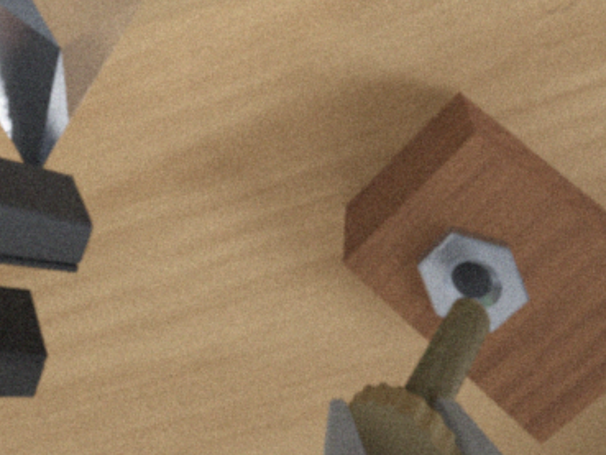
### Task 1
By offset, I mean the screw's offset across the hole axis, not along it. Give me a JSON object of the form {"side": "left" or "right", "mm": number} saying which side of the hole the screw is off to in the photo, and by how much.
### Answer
{"side": "left", "mm": 1.3}
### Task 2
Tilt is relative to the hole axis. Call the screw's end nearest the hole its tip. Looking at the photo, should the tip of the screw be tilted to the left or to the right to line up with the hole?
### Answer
To the left.
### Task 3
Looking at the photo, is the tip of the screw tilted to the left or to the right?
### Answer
To the right.
